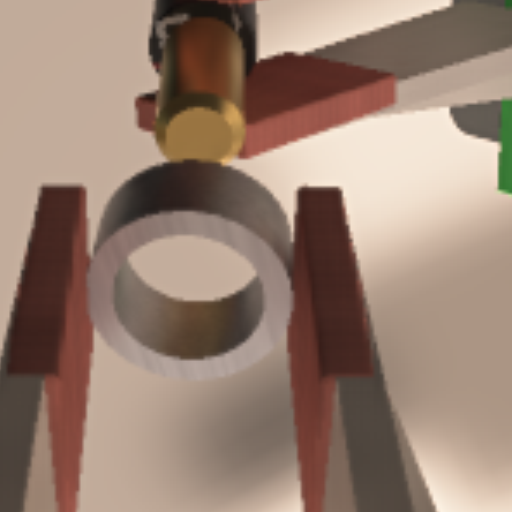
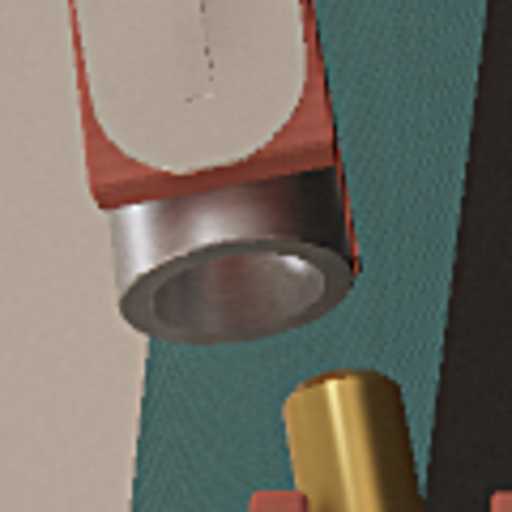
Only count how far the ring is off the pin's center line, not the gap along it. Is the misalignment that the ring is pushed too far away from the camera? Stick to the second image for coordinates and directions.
Yes

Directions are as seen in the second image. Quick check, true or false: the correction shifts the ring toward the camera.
True

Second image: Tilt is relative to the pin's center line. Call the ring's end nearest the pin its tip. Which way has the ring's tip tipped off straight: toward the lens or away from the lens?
Toward the lens, by 3°.

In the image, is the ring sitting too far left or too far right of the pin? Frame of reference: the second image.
Left

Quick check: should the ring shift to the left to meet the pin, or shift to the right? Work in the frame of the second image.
It should shift to the right.
